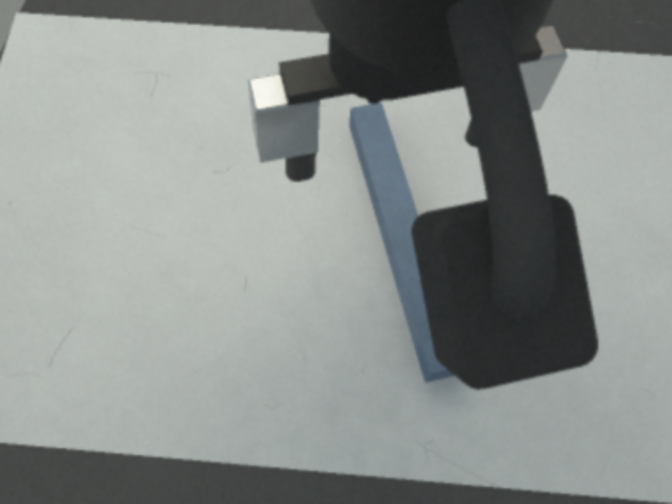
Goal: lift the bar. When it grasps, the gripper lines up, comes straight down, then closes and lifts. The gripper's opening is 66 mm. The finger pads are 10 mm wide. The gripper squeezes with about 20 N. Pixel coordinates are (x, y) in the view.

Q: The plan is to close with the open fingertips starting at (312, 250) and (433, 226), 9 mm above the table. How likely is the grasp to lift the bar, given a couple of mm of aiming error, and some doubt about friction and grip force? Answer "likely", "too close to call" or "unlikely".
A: likely
